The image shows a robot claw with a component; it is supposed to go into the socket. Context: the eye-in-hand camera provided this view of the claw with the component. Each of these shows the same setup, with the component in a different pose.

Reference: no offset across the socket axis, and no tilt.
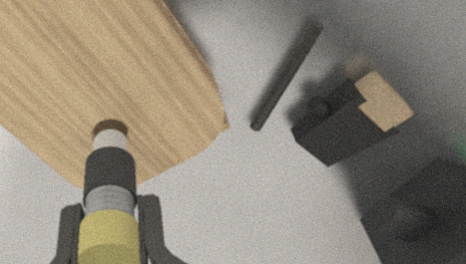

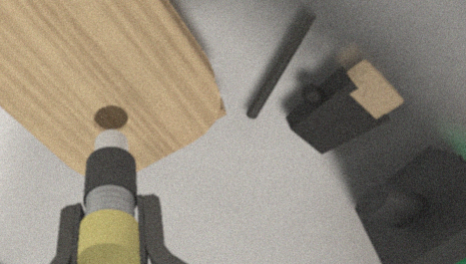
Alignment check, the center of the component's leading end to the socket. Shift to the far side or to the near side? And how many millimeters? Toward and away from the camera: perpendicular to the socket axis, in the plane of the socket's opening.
0 mm

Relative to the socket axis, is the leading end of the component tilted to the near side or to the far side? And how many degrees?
0°

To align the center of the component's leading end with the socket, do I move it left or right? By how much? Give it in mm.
0 mm

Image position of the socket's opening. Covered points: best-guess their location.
(111, 120)

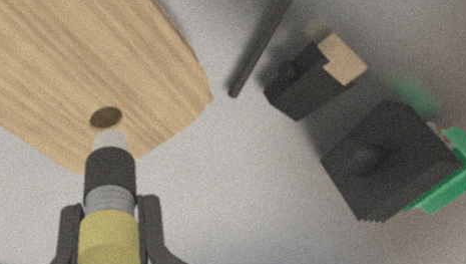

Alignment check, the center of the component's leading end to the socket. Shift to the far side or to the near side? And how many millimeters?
far side, 2 mm

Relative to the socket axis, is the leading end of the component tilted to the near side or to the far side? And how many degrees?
far side, 8°

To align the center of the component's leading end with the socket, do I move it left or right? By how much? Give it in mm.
right, 1 mm

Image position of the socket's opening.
(106, 120)

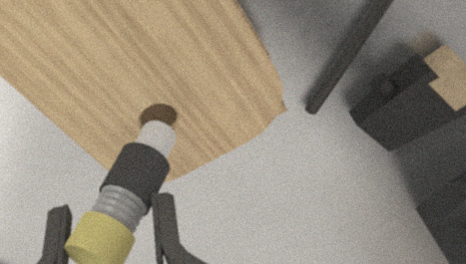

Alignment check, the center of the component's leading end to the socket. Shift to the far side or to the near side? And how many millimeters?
near side, 2 mm

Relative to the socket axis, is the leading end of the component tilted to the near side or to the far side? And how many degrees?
near side, 9°

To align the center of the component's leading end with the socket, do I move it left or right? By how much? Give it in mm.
0 mm

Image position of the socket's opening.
(158, 120)

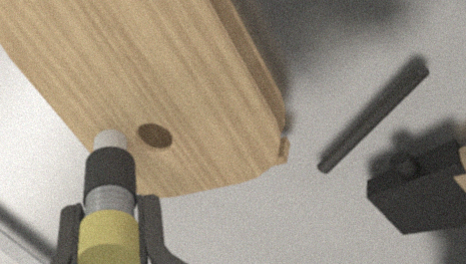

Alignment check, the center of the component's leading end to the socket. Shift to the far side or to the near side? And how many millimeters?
near side, 7 mm

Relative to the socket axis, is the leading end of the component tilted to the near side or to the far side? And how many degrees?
far side, 10°

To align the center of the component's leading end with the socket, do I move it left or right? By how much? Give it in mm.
right, 12 mm

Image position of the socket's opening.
(153, 139)

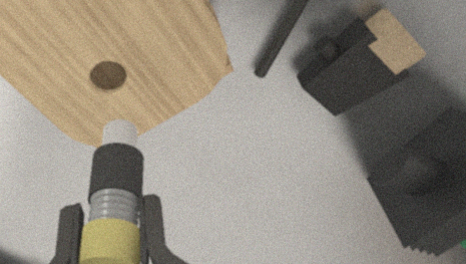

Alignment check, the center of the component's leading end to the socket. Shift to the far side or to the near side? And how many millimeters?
near side, 11 mm

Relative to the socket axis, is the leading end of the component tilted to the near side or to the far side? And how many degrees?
near side, 10°

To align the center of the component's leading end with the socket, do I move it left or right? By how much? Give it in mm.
left, 4 mm

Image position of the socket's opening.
(108, 78)

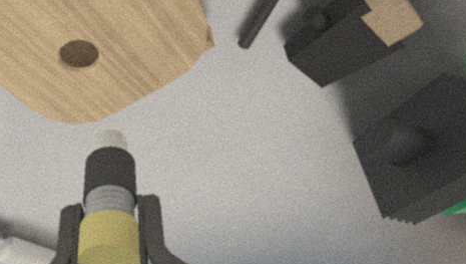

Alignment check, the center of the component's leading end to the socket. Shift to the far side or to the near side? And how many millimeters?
near side, 26 mm

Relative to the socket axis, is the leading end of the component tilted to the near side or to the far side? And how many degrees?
far side, 11°

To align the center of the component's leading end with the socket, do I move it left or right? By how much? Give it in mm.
left, 10 mm

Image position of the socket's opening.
(79, 57)

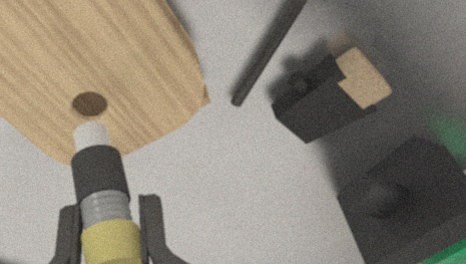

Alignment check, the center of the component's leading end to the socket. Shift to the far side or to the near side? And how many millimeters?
near side, 3 mm

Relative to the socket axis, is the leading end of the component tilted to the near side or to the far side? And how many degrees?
near side, 8°

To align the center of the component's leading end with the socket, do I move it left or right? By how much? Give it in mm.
left, 1 mm

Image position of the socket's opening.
(89, 107)
